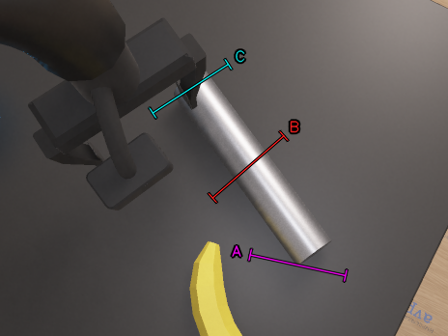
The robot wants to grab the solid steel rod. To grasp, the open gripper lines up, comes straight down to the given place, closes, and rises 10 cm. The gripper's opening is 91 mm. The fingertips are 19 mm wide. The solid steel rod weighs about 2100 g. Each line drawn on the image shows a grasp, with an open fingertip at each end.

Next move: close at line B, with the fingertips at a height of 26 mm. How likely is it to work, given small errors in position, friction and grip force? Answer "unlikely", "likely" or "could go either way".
unlikely
